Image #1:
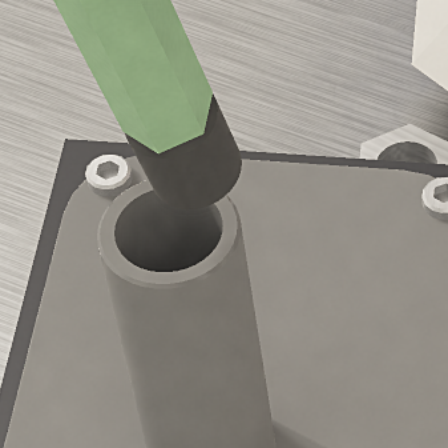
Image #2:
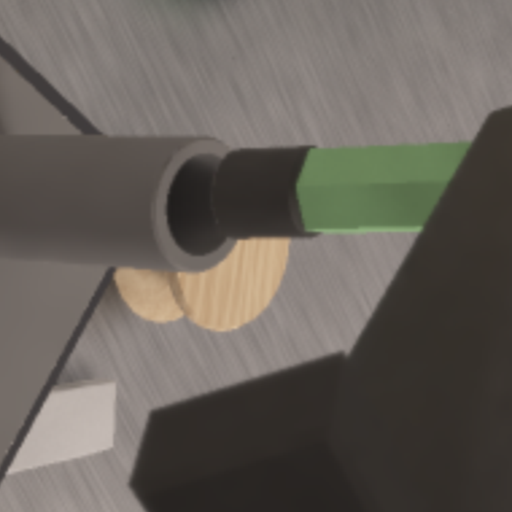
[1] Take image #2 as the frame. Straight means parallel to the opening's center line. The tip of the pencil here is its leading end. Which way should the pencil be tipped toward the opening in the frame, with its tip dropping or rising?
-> rising
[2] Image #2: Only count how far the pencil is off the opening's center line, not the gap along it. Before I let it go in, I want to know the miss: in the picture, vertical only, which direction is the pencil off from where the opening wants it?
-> Up
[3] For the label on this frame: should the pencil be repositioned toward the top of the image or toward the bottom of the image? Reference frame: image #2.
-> Bottom
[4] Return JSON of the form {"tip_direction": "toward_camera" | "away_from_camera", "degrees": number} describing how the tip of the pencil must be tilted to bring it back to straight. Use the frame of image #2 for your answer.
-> {"tip_direction": "away_from_camera", "degrees": 11}
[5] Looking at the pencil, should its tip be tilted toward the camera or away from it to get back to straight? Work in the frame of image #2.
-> away
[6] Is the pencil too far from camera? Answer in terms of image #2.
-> No
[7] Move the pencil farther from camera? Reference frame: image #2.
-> Yes
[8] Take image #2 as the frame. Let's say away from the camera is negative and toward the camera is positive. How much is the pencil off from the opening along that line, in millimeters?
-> +4.3 mm
